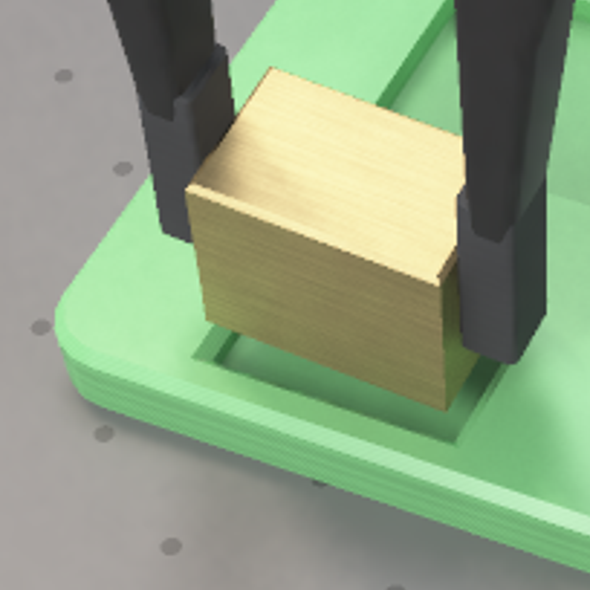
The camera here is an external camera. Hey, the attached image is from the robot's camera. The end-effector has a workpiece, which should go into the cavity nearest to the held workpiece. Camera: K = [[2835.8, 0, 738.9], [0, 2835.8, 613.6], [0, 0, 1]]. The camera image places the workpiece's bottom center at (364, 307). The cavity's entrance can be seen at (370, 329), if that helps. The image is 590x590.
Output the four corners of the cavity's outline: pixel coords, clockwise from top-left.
(292, 230), (530, 306), (453, 433), (209, 352)

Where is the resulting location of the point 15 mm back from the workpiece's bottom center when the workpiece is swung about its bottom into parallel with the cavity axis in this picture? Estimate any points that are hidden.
(351, 233)

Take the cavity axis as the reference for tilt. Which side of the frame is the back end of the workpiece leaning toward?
Right

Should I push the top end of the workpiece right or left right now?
Left

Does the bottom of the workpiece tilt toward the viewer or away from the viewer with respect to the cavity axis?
Away

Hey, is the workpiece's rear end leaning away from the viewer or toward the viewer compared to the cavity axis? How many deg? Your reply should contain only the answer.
Toward, 4°

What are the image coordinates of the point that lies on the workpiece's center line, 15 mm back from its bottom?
(358, 238)

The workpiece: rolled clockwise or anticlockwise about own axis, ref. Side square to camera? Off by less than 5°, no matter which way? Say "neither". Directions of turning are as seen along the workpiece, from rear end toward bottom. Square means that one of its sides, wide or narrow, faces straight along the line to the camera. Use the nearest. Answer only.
Clockwise

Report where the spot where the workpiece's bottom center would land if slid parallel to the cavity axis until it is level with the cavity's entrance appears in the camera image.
(367, 323)

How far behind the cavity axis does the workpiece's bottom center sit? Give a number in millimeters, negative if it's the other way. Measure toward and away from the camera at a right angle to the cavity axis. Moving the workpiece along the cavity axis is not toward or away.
1.1

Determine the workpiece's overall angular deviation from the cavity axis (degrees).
5°
